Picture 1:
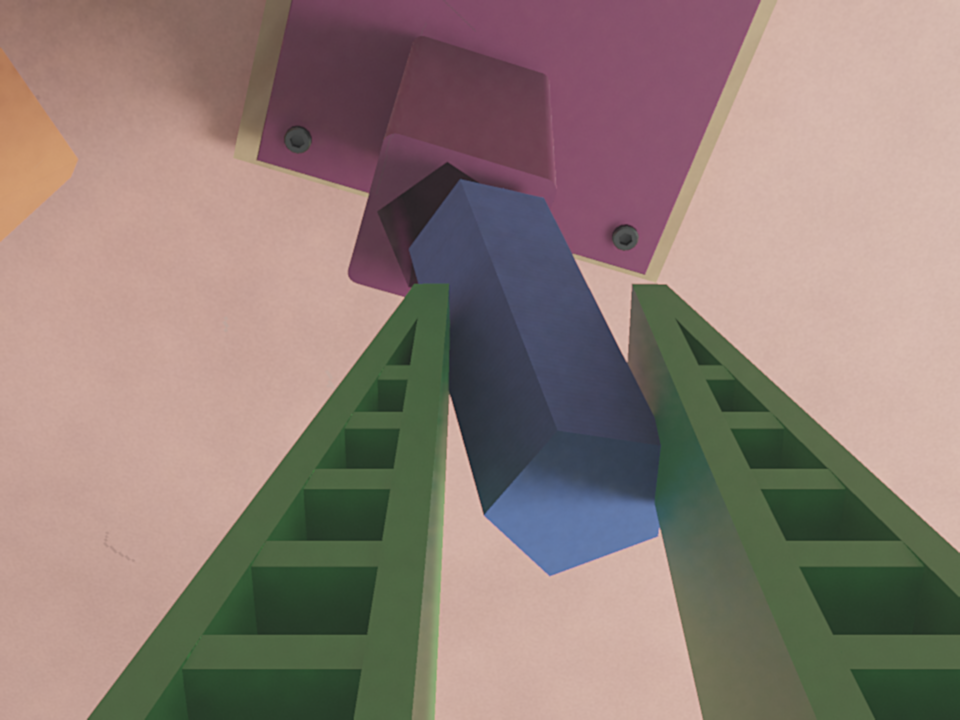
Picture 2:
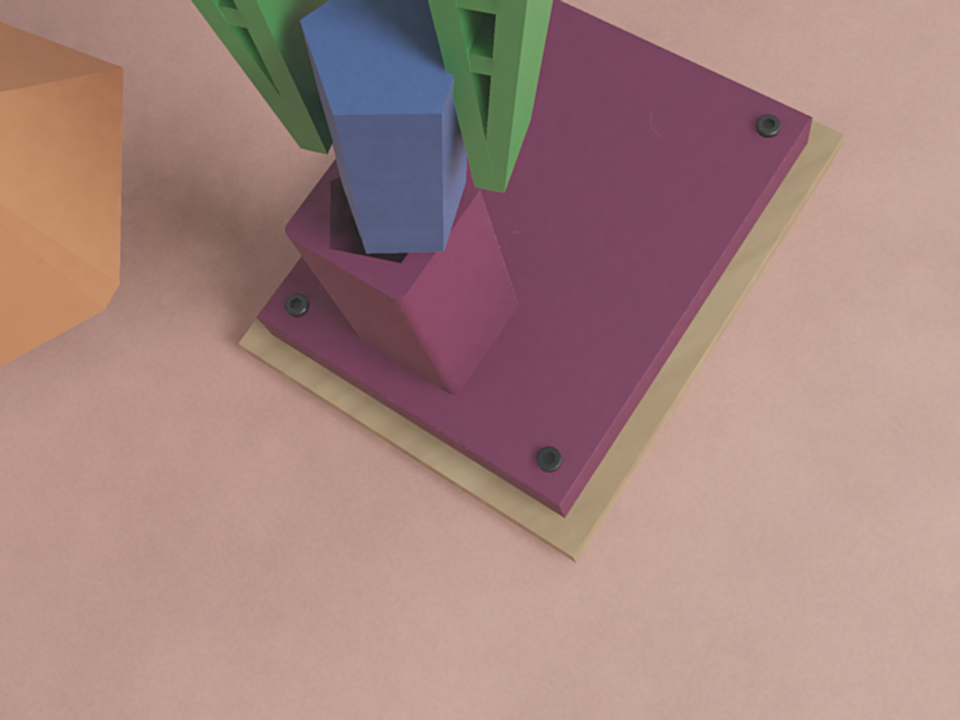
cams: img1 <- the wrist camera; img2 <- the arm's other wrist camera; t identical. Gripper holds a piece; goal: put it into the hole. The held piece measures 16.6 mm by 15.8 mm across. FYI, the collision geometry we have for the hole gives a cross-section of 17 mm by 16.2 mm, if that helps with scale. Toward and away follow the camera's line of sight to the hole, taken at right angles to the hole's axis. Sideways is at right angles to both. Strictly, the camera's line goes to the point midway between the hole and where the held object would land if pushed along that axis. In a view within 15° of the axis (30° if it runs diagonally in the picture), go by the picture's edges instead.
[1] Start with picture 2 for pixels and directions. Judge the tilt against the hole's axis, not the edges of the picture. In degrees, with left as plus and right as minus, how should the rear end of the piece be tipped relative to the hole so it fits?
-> +6°

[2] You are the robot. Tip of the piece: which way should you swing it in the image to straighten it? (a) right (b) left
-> a

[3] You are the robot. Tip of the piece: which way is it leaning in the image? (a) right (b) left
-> b

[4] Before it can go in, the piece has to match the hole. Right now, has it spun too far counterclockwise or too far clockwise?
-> counterclockwise

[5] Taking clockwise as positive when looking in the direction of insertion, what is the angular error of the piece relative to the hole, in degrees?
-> -17°

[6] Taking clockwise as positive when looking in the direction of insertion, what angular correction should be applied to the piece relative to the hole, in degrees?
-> 17°

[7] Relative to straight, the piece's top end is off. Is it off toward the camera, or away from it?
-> toward

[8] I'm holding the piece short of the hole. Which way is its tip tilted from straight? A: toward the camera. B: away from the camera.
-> B

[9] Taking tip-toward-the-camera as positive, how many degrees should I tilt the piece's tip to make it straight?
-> 12 degrees

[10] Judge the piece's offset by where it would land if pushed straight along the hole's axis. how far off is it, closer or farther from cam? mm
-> closer, 2.5 mm

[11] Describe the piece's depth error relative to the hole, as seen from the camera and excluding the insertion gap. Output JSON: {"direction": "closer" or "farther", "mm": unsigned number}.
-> {"direction": "closer", "mm": 2.5}

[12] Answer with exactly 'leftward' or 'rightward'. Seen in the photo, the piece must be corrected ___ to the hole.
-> leftward
